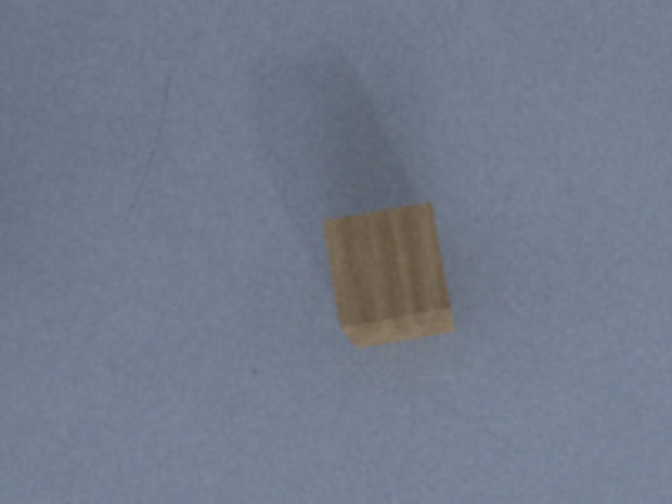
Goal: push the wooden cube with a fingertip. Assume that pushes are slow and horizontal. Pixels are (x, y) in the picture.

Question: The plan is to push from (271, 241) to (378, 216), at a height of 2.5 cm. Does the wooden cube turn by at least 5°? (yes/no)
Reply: yes
